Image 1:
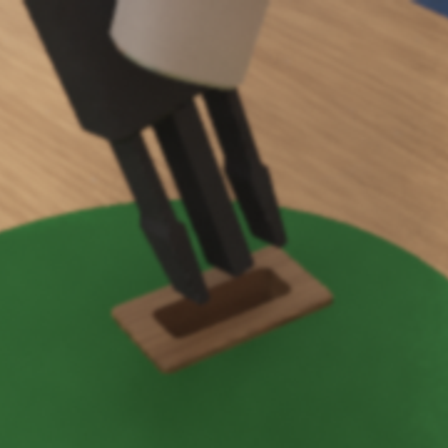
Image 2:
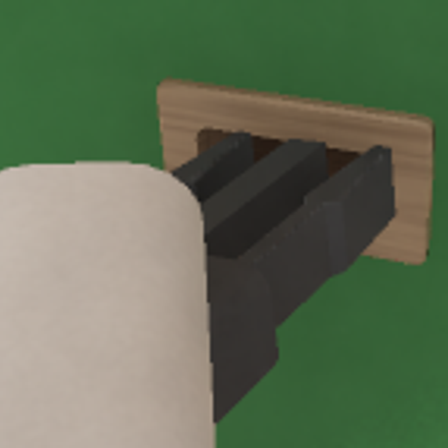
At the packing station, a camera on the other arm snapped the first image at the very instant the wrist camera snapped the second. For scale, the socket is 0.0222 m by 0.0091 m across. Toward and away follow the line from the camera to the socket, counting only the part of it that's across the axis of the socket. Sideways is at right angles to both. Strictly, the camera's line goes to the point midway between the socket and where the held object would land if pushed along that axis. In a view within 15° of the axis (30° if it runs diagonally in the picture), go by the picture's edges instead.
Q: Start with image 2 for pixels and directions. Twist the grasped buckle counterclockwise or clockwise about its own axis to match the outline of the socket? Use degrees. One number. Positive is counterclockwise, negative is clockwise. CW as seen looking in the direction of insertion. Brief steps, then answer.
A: Across its tip, its midline runs from (309, 138) to (317, 207)
Matched to the socket, that would run from (314, 139) to (312, 206)
So it's rolled about 8° counterclockwise
So: -8
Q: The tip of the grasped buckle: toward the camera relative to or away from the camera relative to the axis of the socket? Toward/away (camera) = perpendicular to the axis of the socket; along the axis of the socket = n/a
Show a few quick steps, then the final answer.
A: Image 2: tip at (313, 173), socket at (289, 176)
Image 1: tip at (231, 266), socket at (222, 301)
Let g be the gap along the axis, d the offset away from image 2's camera, and s the offset to the right in image 2
s ≈ 2.0 mm
In image 2 it looks -1.6 mm out along the axis: 0.63 g + 0.78 d - 0.01 s = -1.6
In image 1 it looks 5.3 mm out along the axis: 0.82 g - 0.58 d - 0.03 s = 5.3
Solving: g = 3.2 mm, d = -4.6 mm
So: toward
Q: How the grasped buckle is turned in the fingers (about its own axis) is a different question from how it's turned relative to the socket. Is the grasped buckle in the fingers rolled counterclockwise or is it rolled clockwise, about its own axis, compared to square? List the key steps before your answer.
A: Across its tip, its midline runs from (309, 138) to (317, 207)
Square in the fingers, that would run from (319, 140) to (308, 204)
So it's rolled about 16° counterclockwise
So: counterclockwise
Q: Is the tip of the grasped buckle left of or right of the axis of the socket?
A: right
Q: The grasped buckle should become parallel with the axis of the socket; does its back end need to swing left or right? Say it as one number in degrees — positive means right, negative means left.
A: +12
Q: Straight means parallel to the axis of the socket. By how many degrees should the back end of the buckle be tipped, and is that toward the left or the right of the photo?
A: 12°, toward the right.
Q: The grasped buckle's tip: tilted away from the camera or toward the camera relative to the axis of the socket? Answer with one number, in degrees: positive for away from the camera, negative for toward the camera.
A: +2
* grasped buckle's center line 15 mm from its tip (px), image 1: (199, 181)
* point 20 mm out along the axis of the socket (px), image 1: (205, 186)
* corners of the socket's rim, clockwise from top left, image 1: (147, 312), (266, 264), (296, 291), (175, 341)
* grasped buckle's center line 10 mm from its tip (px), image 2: (265, 212)
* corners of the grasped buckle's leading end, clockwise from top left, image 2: (234, 130), (391, 146), (396, 217), (243, 197)
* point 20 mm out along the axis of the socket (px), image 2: (220, 283)
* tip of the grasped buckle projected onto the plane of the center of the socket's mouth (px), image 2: (323, 157)
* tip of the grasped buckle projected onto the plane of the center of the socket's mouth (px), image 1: (234, 283)
